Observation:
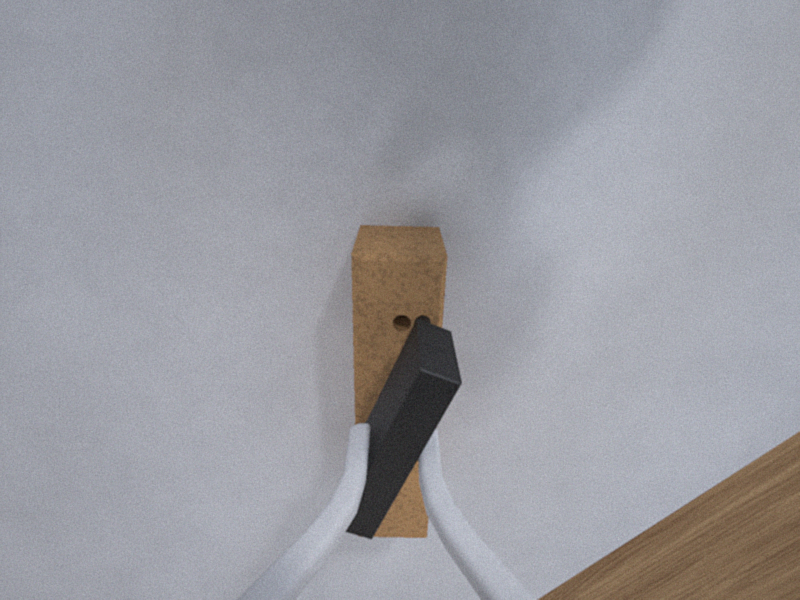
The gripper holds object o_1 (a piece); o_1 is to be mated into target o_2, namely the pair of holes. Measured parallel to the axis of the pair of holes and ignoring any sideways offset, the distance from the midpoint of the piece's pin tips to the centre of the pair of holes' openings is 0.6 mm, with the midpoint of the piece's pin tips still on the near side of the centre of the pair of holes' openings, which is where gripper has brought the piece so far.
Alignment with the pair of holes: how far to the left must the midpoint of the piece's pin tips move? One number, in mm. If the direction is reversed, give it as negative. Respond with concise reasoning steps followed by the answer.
Leading end at (395, 375), pair of holes at (400, 381)
Gap along the axis ≈ 0.6 mm
Pushed straight in, it lands at (395, 374)
Its miss has a component of 4.6 px to the left
Scale that way ≈ 2.97 px/mm
Offset = 4.6 / 2.97 = 1.5 mm
Answer: -1.5

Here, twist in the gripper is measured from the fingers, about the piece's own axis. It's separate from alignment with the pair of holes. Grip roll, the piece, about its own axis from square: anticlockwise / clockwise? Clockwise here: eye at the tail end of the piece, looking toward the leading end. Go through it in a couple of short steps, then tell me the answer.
Across its leading end, its midline runs from (388, 373) to (402, 378)
Square in the fingers, that would run from (387, 375) to (403, 376)
So it's rolled about 21° clockwise
Answer: Clockwise

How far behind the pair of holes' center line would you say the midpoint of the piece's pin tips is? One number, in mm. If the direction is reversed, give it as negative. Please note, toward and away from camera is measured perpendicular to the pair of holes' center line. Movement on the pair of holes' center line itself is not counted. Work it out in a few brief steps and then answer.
Leading end at (395, 375), pair of holes at (400, 381)
Gap along the axis ≈ 0.6 mm
Pushed straight in, it lands at (395, 374)
Its miss has a component of 6.4 px toward the viewer
Scale that way ≈ 2.48 px/mm
Offset = 6.4 / 2.48 = 2.6 mm
Answer: -2.6

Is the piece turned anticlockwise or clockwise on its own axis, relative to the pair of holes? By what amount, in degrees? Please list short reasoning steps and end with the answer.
Across its leading end, its midline runs from (388, 373) to (402, 378)
Matched to the pair of holes, that would run from (387, 375) to (403, 376)
So it's rolled about 21° clockwise
Answer: 21 deg clockwise

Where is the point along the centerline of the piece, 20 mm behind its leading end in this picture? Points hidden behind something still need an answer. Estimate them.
(394, 414)

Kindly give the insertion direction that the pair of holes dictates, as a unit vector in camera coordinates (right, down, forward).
[0.00, -0.42, 0.91]
